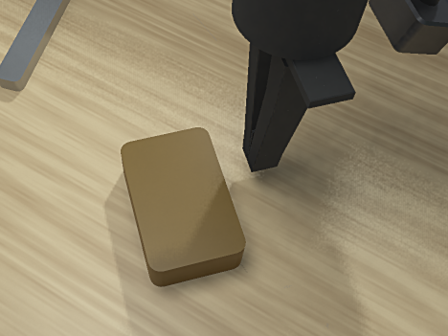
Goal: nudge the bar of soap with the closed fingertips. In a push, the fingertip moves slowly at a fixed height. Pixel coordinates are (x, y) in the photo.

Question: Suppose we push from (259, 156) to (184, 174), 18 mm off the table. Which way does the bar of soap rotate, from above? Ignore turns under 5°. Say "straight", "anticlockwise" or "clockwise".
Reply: anticlockwise

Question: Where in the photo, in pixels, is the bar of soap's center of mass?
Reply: (180, 204)

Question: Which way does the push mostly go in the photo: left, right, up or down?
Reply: left
